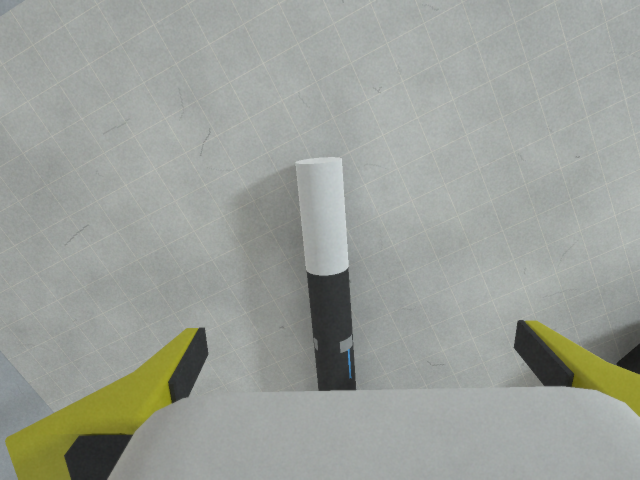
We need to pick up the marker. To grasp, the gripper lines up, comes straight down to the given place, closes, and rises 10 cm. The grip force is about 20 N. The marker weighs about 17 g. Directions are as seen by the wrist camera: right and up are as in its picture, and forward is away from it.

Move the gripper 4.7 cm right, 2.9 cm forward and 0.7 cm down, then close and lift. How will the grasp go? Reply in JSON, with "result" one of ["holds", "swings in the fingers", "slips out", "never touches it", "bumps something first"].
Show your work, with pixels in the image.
Open fingertips: (345, 338) and (597, 333)
Their height above the table: 1.1 cm
Way in: a finger hits the marker at (334, 354).
Answer: {"result": "bumps something first"}

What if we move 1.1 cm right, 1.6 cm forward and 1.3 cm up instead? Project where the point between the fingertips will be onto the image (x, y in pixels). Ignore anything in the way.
(386, 290)
